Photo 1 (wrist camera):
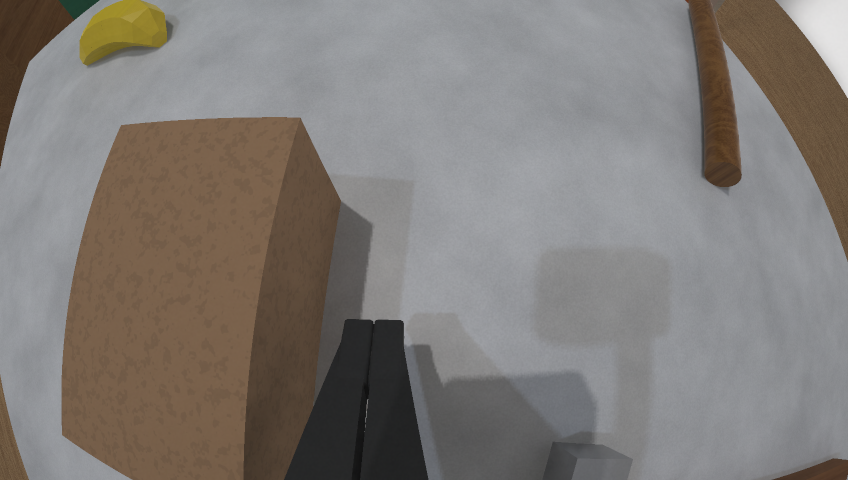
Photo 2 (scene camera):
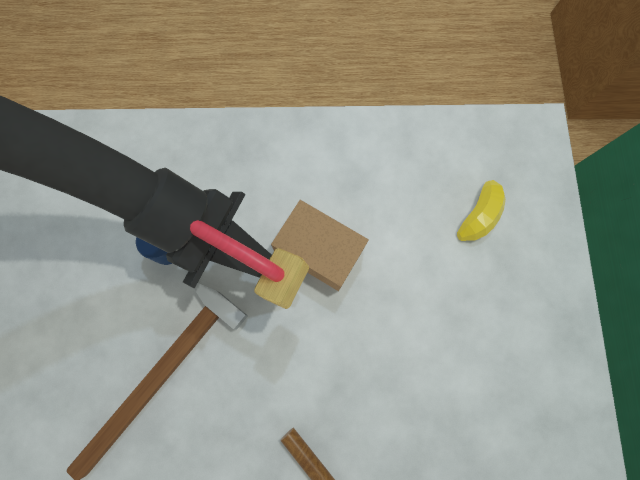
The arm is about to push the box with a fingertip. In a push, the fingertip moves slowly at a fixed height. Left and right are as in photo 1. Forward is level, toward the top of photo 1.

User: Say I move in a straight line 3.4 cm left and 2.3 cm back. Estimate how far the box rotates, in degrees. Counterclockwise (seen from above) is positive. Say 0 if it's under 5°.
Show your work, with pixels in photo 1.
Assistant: The push goes from (374, 328) to (249, 405).
In photo 1, it goes mostly left.
The center of mass is at (200, 308). Projected to the push's height, it's at (194, 307).
The push's line passes below the center of mass.
Pushing left, below the center of mass, turns it clockwise.
Answer: -21

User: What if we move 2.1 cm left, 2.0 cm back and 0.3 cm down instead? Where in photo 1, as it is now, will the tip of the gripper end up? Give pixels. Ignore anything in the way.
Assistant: (298, 401)

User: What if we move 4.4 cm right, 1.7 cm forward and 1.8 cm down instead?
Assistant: (524, 273)

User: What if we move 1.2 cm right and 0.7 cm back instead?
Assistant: (424, 356)

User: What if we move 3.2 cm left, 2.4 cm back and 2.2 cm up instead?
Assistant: (212, 427)

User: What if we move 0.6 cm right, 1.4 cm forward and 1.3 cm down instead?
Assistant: (402, 281)

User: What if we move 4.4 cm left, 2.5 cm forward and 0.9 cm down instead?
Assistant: (240, 240)

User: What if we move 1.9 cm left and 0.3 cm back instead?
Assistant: (302, 337)

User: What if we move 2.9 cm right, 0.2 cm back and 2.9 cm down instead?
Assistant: (473, 337)
